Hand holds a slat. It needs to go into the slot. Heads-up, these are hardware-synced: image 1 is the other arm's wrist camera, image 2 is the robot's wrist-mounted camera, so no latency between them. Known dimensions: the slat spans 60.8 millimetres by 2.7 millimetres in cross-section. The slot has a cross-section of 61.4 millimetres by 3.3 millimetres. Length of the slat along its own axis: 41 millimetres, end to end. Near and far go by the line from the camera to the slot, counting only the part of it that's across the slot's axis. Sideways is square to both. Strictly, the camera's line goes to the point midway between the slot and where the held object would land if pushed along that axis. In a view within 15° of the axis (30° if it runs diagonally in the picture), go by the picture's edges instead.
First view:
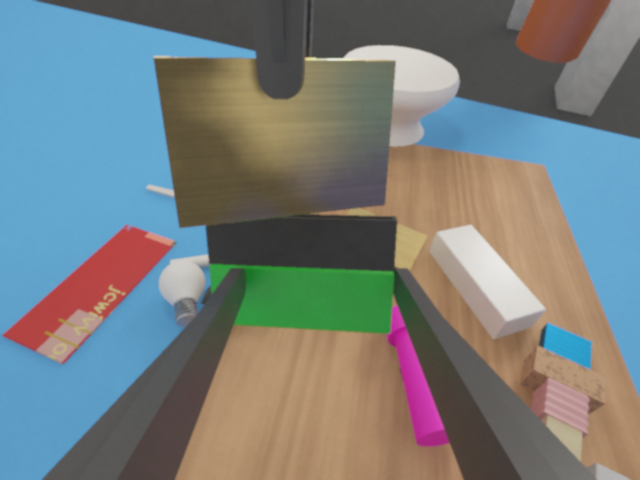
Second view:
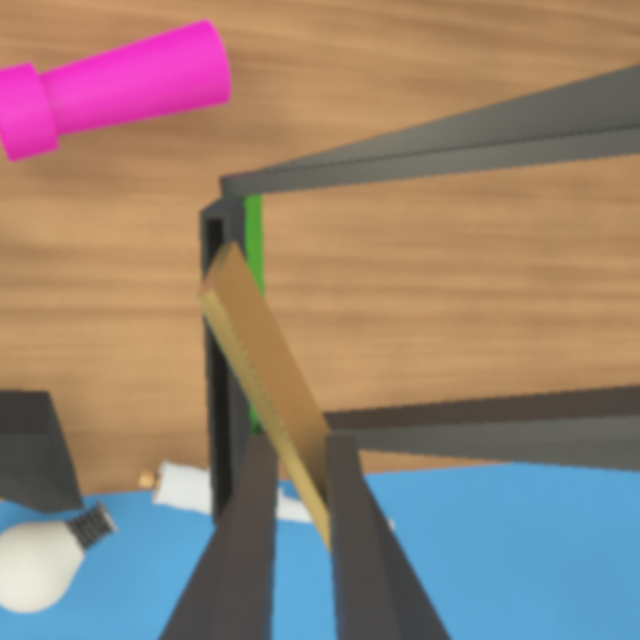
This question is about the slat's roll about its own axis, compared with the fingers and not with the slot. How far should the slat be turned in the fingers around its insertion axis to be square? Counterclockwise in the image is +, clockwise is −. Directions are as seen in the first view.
-25°
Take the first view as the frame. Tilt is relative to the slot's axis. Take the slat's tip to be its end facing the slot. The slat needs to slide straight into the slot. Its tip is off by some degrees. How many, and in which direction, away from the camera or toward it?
6 degrees, away from the camera.
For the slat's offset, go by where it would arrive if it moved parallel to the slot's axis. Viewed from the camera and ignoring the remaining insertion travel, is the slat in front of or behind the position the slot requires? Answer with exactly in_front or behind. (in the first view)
in_front
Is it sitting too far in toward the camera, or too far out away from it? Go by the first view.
Too far in toward the camera
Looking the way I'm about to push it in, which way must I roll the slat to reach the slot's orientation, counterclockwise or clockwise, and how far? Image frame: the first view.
Clockwise, 25°.
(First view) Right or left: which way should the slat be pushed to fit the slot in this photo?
It should be pushed to the right.
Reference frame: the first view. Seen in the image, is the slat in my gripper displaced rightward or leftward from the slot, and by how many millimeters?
Leftward, 3.2 mm
